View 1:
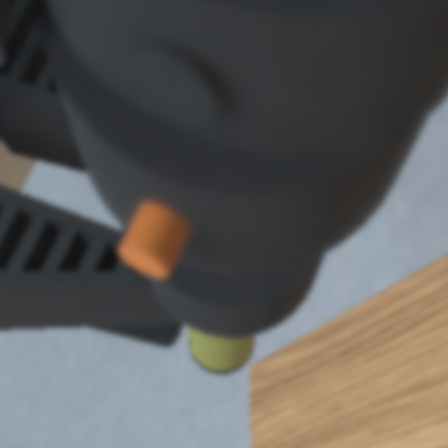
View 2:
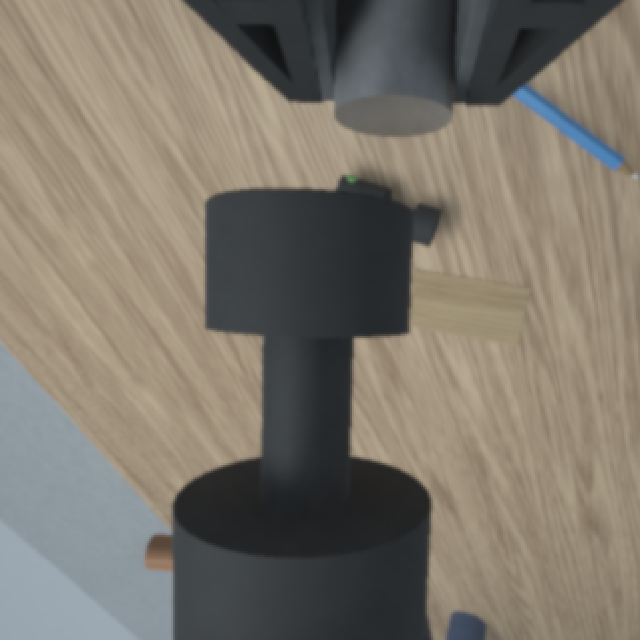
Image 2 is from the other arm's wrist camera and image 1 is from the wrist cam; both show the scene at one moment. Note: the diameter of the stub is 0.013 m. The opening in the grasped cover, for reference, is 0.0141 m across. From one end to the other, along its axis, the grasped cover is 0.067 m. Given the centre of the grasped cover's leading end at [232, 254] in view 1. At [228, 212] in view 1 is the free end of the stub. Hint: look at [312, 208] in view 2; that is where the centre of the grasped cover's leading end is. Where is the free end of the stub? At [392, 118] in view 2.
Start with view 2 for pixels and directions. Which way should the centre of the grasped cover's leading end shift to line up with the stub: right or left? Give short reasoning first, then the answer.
Leading end at [312, 208], stub at [392, 118]
Gap along the axis ≈ 9.1 mm
Pushed straight on, it lands at [313, 131]
Its miss has a component of 78.6 px left
Scale that way ≈ 8.7 px/mm
Offset = 78.6 / 8.7 = 9.0 mm
Answer: right
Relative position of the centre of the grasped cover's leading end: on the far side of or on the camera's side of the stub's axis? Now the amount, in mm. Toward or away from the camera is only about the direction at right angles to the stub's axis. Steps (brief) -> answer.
View 2: leading end at [312, 208], stub at [392, 118]
View 1: leading end at [232, 254], stub at [228, 212]
Let g be the gap along the axis, d the offset away from view 2's camera, and s the offset to the right in view 2
s ≈ -9.0 mm
In view 2 it looks 10.2 mm out along the axis: 0.95 g + 0.32 d + 0.03 s = 10.2
In view 1 it looks 0.9 mm across the axis (right is positive): 0.89 d + 0.45 s = 0.9
Solving: g = 9.1 mm, d = 5.6 mm
Answer: 5.6 mm to the far side
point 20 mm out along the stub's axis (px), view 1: [231, 146]
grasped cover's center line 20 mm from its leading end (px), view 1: [237, 190]
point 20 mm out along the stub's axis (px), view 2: [386, 301]
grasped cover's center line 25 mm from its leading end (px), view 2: [308, 410]
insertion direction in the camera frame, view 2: [0.03, -0.99, -0.10]
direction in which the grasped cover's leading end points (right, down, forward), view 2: [0.03, -0.99, -0.10]
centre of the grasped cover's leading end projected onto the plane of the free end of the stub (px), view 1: [230, 277]
